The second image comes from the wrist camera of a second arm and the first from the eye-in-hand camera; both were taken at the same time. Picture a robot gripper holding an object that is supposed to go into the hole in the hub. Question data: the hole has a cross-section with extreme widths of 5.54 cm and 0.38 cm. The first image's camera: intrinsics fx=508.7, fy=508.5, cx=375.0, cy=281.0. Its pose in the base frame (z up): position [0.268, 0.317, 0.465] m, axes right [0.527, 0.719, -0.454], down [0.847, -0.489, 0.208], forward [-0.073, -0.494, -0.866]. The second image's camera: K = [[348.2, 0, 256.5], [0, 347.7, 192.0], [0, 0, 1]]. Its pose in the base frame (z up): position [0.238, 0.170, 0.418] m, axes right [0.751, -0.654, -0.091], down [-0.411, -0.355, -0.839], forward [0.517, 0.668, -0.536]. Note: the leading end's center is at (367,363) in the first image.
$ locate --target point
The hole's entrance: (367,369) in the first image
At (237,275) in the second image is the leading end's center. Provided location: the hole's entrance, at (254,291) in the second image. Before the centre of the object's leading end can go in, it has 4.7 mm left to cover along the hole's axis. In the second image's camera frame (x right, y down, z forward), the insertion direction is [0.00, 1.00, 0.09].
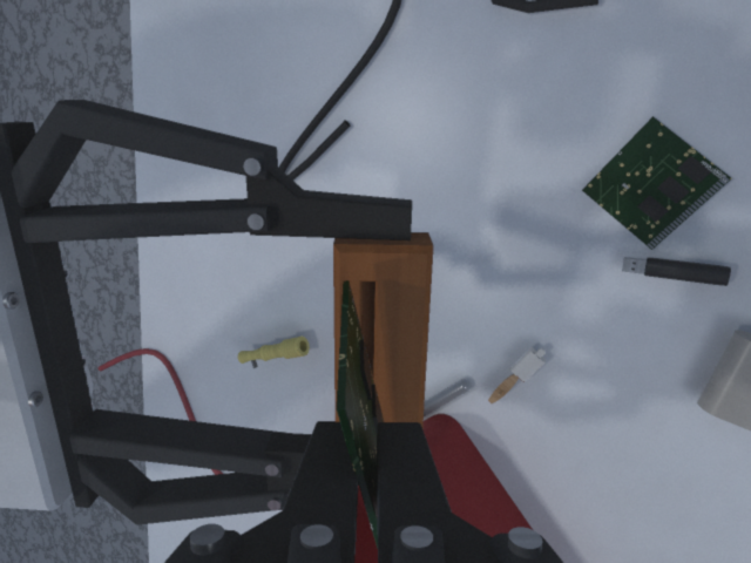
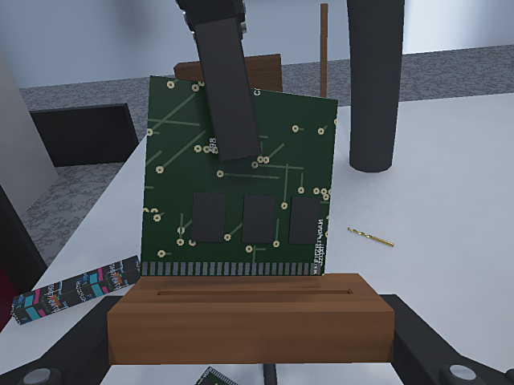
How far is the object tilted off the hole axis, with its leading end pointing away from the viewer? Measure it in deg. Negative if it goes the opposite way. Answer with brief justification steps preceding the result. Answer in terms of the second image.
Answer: If it were straight, the object would be seen about 72° from end-on
It's seen about 73° from end-on
Its back end leans 73 - 72 = 1° away from the viewer, so its leading end points toward the viewer
=> -1

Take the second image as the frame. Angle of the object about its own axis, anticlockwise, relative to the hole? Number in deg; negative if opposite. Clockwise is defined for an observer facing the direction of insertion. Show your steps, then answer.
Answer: Across its leading end, its midline runs from (142,275) to (321,275)
Matched to the hole, that would run from (146,269) to (327,281)
So it's rolled about 13° anticlockwise
=> +13

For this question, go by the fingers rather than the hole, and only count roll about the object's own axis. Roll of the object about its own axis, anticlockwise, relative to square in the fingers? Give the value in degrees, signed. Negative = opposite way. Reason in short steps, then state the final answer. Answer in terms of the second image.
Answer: Across its leading end, its midline runs from (142,275) to (321,275)
Square in the fingers, that would run from (146,269) to (327,281)
So it's rolled about 13° anticlockwise
=> +13

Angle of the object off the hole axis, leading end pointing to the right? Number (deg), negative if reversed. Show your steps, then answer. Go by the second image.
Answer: Leading end at (237,275)
30 mm back along its center line: (244,171)
If it were straight, that would be at (236,170)
The difference has a component of 7.4 px to the right
At about 3.57 px/mm, that's 7.4 / 3.57 = 2.1 mm
Its back end leans asin(2.1 / 30) = 4° that way, so its leading end points to the left
=> -4

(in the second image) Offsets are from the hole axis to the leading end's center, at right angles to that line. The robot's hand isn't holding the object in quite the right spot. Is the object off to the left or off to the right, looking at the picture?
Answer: It's off to the left.
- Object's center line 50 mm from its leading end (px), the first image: (372,506)
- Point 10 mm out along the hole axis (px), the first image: (367,388)
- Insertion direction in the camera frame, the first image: [0.00, -0.35, 0.94]
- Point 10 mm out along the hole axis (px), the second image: (254,257)
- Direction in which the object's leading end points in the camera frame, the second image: [-0.07, 1.00, 0.05]
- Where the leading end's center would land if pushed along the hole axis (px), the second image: (237,291)
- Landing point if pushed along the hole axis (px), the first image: (367,355)

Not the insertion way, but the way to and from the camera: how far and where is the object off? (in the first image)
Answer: 4.8 mm too close to the camera
